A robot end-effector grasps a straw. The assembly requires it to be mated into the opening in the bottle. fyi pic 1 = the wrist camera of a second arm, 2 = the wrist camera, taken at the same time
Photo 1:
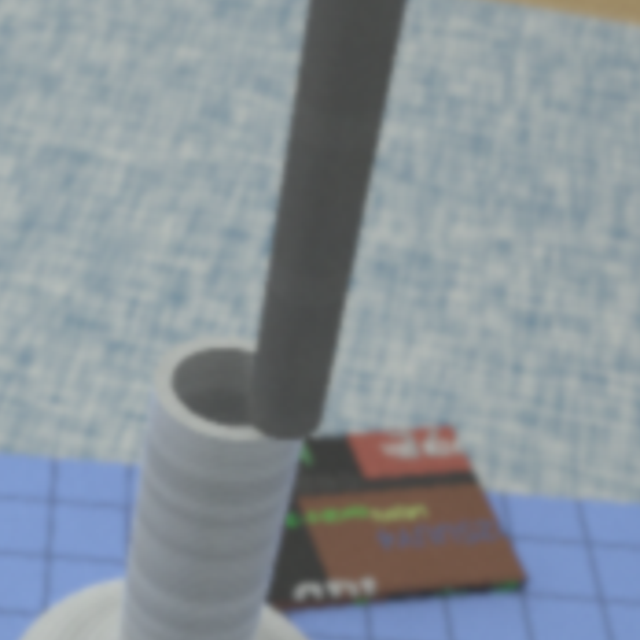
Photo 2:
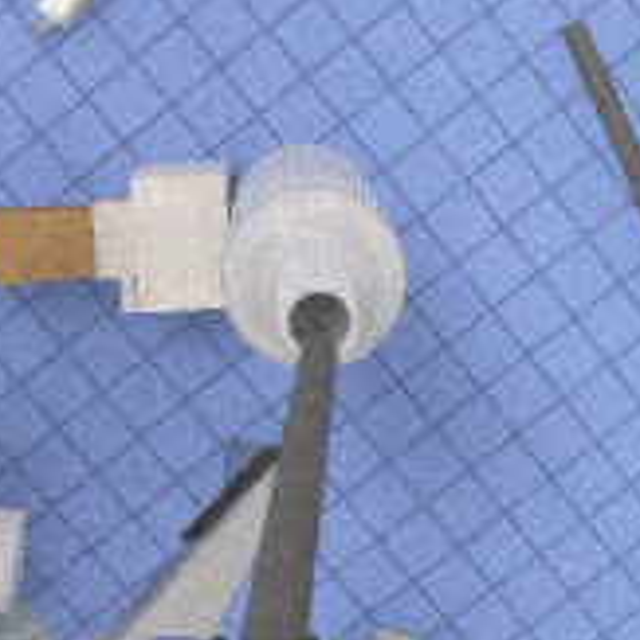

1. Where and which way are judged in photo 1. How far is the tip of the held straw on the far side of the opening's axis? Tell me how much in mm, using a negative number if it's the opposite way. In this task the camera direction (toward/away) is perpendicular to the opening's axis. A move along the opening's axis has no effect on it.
-2.4
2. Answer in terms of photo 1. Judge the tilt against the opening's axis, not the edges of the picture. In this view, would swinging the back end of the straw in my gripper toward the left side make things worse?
Yes
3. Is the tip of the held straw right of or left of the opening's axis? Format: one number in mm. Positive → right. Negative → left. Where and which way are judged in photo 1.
4.2
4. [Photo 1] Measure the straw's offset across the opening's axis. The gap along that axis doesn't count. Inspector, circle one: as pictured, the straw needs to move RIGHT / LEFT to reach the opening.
Left
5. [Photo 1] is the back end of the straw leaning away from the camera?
no
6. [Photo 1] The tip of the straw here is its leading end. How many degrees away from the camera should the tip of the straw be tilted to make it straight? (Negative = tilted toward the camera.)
-3°
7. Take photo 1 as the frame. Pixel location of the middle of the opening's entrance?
[232, 386]
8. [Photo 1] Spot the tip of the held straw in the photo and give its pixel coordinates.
[284, 413]
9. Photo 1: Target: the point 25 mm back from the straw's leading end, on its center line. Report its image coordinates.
[335, 125]
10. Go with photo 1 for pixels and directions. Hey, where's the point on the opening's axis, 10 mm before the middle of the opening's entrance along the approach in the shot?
[252, 278]
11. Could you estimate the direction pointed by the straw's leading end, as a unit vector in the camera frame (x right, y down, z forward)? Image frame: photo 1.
[0.00, 0.65, 0.76]
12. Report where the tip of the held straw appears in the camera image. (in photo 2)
[319, 354]
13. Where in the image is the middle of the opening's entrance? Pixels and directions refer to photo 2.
[319, 322]
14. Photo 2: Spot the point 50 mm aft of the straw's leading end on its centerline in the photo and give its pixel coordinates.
[305, 440]
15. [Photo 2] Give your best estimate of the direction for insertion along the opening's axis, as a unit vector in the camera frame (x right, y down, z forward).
[-0.04, -0.24, 0.97]
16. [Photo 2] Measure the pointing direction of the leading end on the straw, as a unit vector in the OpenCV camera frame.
[0.02, -0.24, 0.97]
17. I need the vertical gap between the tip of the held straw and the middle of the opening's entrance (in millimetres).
0.3 mm
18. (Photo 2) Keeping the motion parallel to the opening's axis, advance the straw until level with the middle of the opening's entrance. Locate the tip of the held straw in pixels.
[319, 353]
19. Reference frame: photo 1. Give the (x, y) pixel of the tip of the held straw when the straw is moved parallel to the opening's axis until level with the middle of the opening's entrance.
[283, 417]
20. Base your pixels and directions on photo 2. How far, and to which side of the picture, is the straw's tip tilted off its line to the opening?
3° to the right
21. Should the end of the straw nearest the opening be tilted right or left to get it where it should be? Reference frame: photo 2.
left
